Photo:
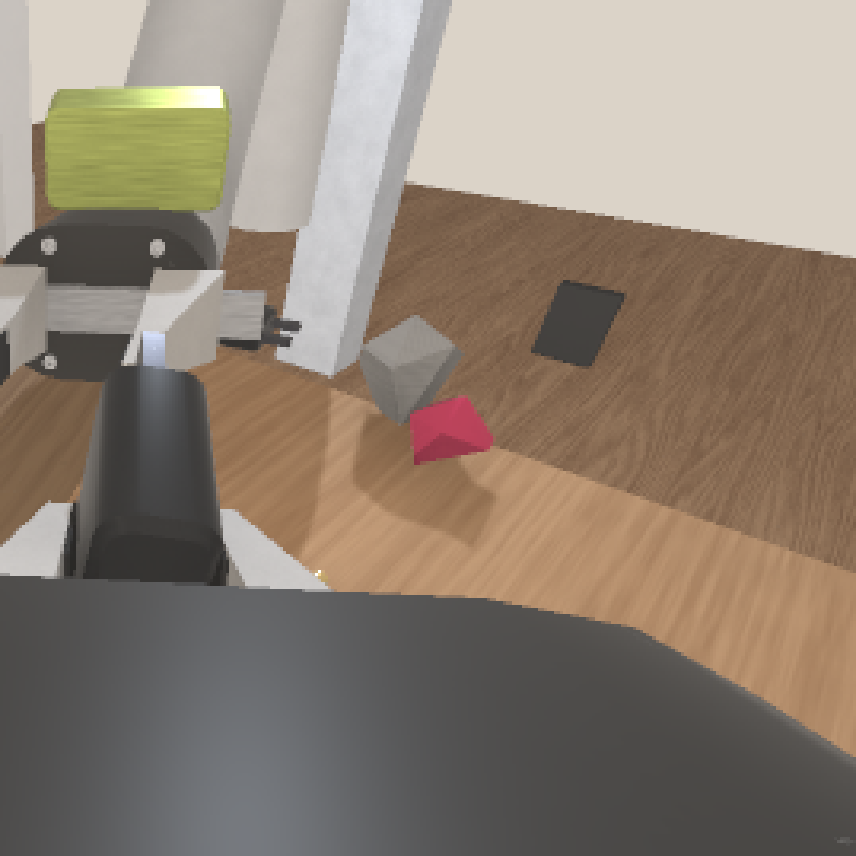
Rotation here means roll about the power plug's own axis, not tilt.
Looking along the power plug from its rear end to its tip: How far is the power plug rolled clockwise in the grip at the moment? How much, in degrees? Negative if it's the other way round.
8

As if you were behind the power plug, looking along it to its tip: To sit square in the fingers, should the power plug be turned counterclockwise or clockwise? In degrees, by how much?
8° counterclockwise

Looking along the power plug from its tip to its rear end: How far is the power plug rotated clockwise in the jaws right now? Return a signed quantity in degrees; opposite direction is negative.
-8

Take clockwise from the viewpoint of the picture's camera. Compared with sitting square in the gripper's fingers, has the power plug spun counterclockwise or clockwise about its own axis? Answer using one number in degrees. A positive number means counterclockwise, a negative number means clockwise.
-8
